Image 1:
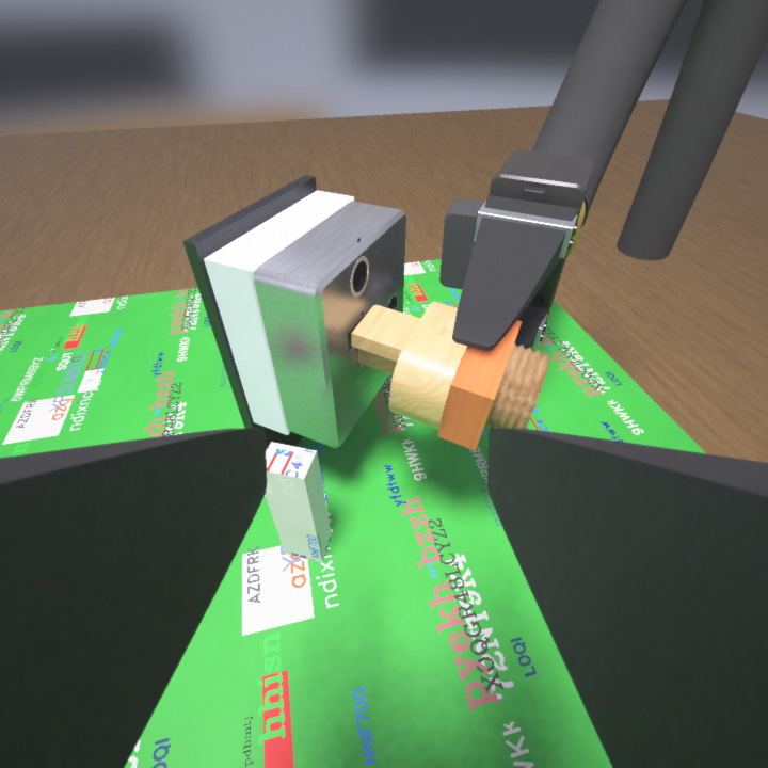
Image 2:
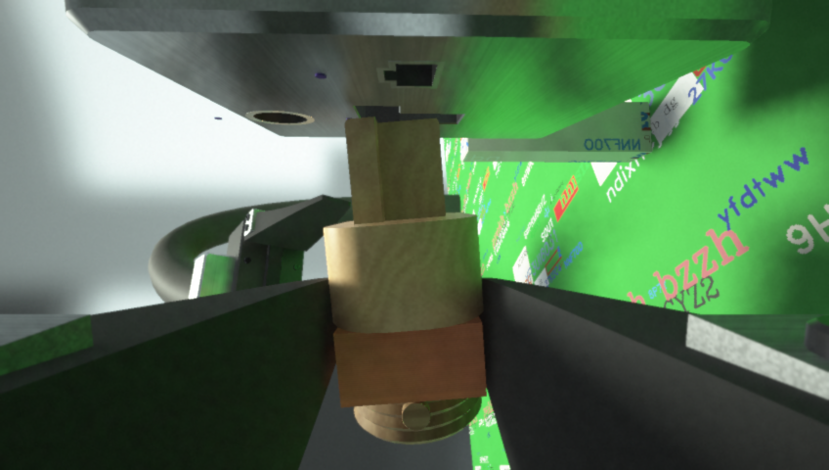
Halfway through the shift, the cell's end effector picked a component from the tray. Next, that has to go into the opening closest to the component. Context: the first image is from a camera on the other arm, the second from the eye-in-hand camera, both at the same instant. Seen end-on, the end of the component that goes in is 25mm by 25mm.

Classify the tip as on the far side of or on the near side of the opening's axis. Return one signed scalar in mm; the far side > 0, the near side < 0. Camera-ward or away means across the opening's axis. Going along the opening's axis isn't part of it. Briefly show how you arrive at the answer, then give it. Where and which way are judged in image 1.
Image 1: tip at (362, 338), opening at (362, 341)
Image 2: tip at (394, 125), opening at (410, 119)
Let g be the gap along the axis, d the offset away from image 1's camera, and s the offset downward in image 1
s ≈ -1.7 mm
In image 1 it looks -0.8 mm out along the axis: 0.92 g + 0.38 d = -0.8
In image 2 it looks -4.6 mm across the axis (right is positive): 0.67 d + 0.74 s = -4.6
Solving: g = 1.2 mm, d = -5.0 mm
=> -5.0
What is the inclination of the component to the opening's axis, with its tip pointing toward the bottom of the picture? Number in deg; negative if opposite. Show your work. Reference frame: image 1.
Tip at (362, 338)
50 mm back along its center line: (458, 370)
If it were straight, that would be at (459, 365)
The difference has a component of 5.1 px toward the bottom of the picture
At about 2.17 px/mm, that's 5.1 / 2.17 = 2.4 mm
Its tail end leans asin(2.4 / 50) = 3° that way, so its tip points toward the top of the picture
=> -3
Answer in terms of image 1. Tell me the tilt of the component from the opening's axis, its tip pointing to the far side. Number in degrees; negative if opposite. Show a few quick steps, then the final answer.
If it were straight, the component would be seen about 67° from end-on
It's seen about 71° from end-on
Its tail end leans 71 - 67 = 4° to the far side, so its tip points to the near side
=> -4
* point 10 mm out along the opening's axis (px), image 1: (380, 346)
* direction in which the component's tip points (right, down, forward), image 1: [-0.91, -0.33, 0.24]
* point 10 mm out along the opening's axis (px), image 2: (410, 155)
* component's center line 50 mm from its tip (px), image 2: (409, 293)
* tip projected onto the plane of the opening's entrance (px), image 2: (394, 121)
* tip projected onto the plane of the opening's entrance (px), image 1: (360, 337)
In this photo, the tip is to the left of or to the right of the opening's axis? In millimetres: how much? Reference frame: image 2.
left, 4.5 mm
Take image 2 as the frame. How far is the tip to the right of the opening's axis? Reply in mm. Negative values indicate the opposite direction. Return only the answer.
-4.5
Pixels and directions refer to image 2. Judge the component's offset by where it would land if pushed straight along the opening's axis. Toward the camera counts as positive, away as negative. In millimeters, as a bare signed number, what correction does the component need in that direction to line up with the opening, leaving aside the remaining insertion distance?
2.7
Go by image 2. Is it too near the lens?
No
